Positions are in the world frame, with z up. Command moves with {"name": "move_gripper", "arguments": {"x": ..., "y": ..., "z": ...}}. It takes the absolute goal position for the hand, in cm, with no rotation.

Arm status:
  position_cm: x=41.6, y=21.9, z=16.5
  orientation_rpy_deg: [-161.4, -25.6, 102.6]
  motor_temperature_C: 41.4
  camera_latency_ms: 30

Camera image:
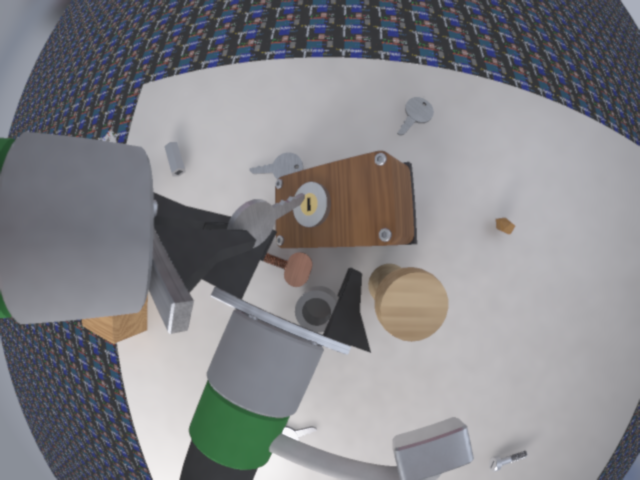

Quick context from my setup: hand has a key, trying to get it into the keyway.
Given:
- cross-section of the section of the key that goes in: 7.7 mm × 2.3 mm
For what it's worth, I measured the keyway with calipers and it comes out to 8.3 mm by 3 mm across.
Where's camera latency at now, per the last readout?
30 ms
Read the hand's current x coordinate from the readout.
41.6 cm
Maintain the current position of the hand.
{"name": "move_gripper", "arguments": {"x": 41.6, "y": 21.9, "z": 16.5}}
